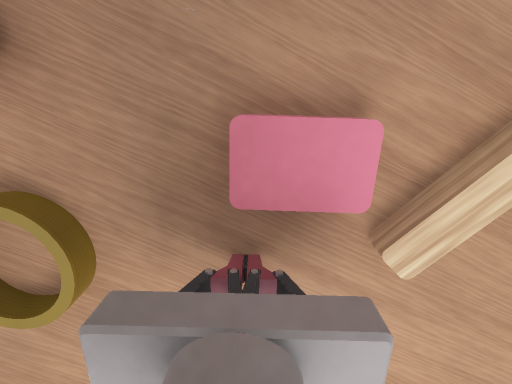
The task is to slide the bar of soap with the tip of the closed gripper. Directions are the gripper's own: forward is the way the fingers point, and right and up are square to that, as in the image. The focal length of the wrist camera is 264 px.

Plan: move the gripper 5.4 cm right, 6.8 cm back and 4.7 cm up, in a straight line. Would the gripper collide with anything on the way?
No.

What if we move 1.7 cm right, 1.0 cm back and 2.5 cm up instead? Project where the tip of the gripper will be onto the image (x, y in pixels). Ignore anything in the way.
(272, 237)
